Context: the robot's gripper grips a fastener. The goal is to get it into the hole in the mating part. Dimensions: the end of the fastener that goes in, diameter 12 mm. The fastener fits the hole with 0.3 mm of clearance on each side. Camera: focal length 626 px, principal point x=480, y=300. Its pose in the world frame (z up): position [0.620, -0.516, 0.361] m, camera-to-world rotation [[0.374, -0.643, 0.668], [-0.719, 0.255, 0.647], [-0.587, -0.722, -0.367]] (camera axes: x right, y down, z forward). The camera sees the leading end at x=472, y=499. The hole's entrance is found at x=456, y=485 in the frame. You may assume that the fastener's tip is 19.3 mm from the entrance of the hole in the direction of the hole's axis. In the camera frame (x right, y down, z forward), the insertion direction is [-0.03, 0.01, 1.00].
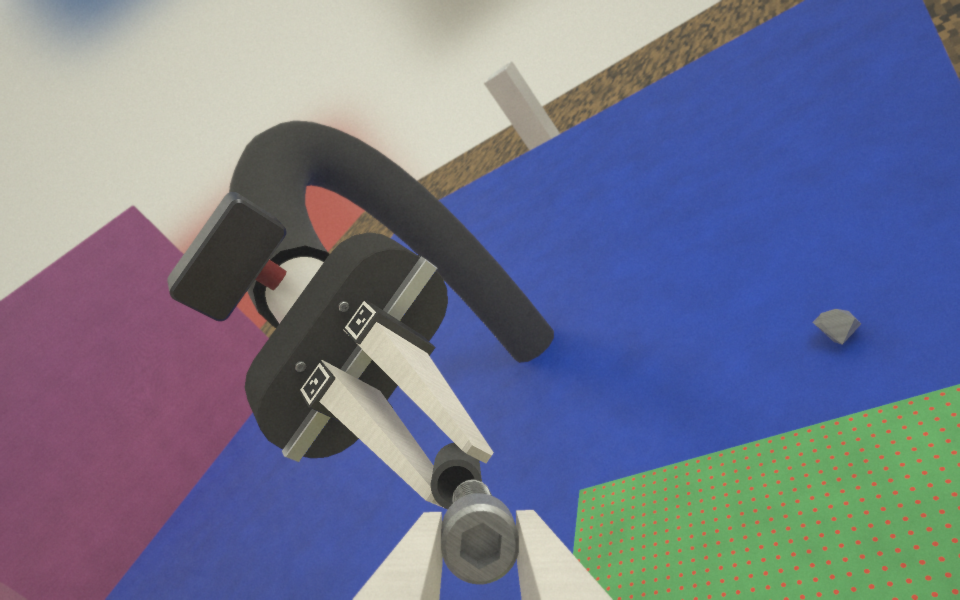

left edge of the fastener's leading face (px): x=452, y=500
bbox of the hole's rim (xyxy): [437, 465, 475, 504]
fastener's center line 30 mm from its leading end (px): x=478, y=532
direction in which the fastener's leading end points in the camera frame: [-0.06, 0.04, 1.00]
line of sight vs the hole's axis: 16°
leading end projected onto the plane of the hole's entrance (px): x=471, y=481
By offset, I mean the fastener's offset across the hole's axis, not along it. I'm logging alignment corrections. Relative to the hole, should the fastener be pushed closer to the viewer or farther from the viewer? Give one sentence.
It should be pushed farther from the viewer.
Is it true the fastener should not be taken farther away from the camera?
No
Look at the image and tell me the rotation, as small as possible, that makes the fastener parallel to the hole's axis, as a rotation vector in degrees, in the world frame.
[-1, -1, -2]
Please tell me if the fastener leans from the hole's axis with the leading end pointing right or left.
left
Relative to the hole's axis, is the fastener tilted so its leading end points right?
no
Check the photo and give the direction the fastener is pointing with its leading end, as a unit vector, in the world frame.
[0.62, 0.70, -0.36]
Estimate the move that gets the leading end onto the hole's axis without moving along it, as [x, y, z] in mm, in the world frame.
[-2.6, 3.6, 2.0]
